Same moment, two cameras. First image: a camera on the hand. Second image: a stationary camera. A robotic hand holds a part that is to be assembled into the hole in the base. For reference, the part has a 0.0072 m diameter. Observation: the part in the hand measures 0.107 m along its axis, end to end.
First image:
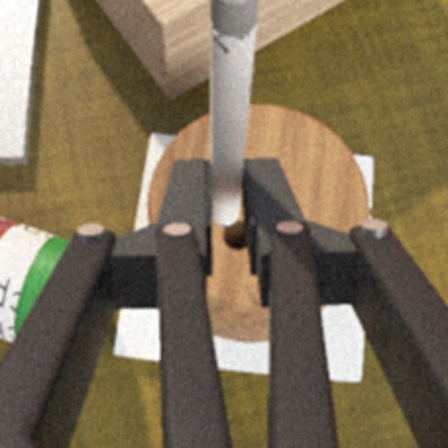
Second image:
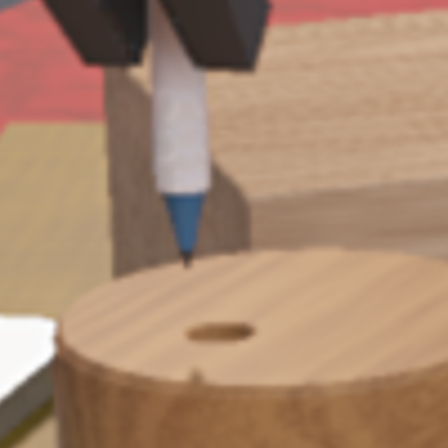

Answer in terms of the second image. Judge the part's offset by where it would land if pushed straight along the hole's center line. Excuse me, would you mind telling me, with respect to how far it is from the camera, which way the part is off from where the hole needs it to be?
Too far from the camera
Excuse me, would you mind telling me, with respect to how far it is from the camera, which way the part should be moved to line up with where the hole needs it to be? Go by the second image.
Nearer the camera
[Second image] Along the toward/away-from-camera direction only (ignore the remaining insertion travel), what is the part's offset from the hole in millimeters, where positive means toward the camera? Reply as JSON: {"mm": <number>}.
{"mm": -1.1}
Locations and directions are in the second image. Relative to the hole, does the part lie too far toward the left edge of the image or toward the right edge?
It lies too far toward the left edge.
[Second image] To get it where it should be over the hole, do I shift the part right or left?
right
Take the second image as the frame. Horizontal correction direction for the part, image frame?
right
